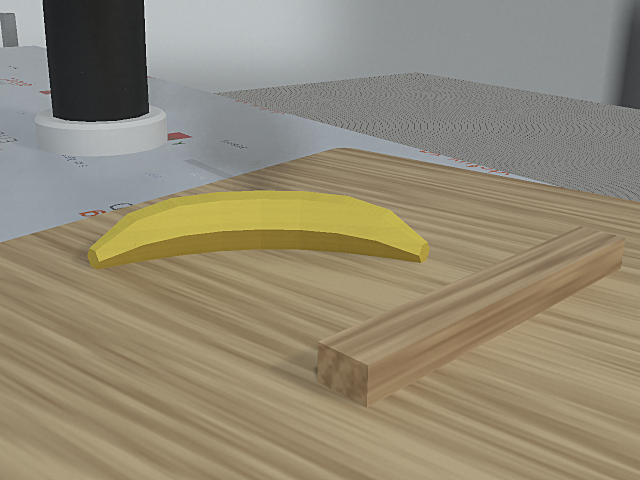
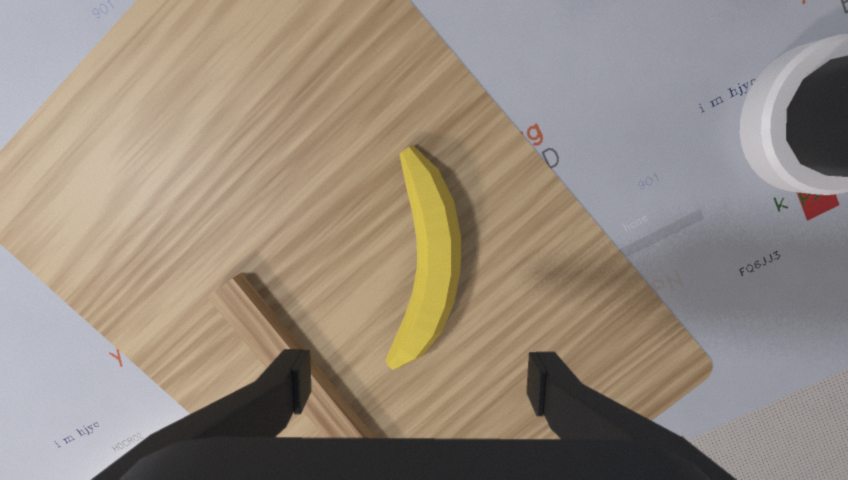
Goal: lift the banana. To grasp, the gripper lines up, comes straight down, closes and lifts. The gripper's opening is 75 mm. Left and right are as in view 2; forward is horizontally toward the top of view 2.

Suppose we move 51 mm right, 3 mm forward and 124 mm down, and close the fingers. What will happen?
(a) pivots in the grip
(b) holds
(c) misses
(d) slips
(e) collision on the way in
e

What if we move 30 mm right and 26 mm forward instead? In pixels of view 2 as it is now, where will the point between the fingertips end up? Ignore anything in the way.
(508, 301)

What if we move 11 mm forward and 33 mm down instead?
(419, 309)

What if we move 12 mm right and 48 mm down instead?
(447, 320)

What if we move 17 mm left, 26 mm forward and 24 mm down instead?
(376, 279)

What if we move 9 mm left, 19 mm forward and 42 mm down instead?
(398, 283)

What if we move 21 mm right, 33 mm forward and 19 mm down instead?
(475, 264)

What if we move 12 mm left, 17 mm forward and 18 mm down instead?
(387, 308)

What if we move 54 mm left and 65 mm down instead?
(310, 307)
